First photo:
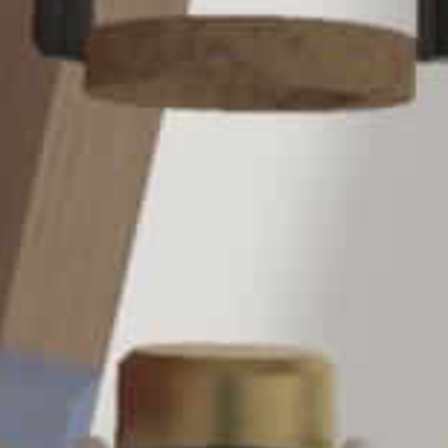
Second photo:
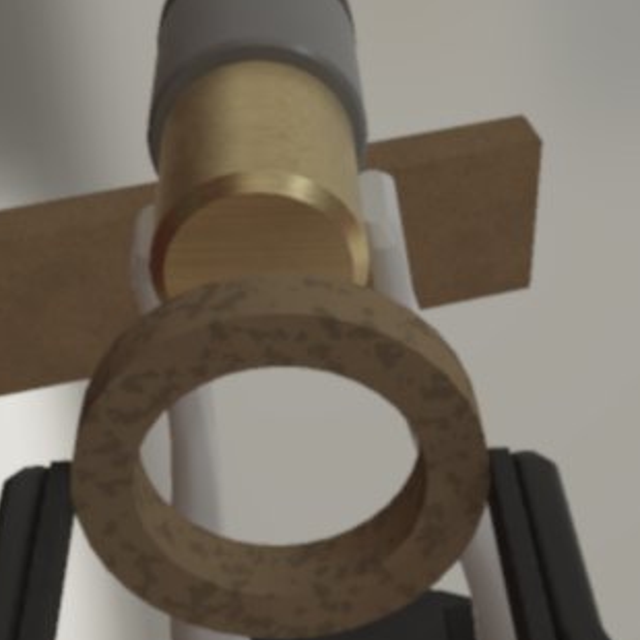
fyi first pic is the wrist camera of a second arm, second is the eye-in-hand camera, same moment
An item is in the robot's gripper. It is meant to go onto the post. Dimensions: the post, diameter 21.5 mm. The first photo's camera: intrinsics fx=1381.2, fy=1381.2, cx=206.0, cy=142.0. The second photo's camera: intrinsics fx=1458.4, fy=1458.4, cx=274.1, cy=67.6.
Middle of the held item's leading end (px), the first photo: (248,98)
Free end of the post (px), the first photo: (227,349)
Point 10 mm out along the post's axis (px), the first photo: (229,246)
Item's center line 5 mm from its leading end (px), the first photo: (249,47)
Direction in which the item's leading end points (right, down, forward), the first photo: [-0.02, 1.00, -0.07]
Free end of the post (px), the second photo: (259,274)
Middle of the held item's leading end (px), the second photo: (279,438)
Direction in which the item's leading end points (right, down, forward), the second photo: [-0.02, -0.44, 0.90]
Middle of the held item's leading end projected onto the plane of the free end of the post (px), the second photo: (274,268)
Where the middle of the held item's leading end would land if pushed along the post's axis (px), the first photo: (243,349)
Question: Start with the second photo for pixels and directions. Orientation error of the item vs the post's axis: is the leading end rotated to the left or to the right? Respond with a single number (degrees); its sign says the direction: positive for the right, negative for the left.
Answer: 0.0
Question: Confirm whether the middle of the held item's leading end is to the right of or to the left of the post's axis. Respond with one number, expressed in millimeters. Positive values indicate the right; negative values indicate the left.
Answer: 1.5
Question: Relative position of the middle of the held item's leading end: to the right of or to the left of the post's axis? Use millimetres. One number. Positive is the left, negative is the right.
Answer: -1.5
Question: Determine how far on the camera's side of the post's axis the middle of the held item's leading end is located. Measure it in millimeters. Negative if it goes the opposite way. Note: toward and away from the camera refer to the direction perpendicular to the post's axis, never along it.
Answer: 0.6
